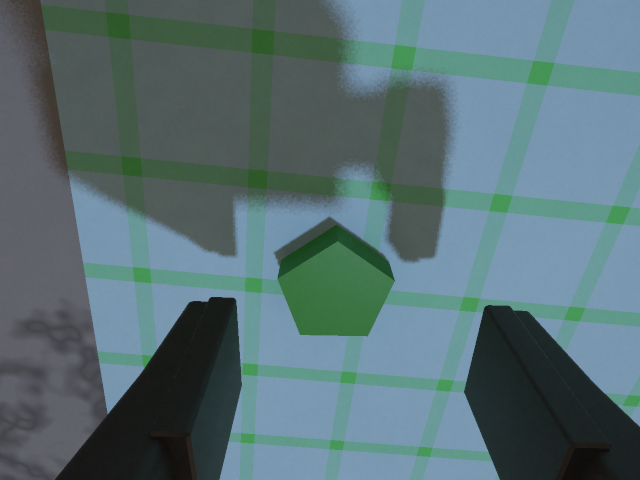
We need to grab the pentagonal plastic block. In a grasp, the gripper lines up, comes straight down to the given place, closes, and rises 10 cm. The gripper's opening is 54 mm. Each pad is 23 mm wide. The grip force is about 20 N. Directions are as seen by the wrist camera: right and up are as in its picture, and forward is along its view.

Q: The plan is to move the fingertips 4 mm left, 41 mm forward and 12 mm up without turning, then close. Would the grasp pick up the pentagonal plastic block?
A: Yes.

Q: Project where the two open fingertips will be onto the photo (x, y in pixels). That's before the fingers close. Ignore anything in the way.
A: (253, 275) and (415, 280)
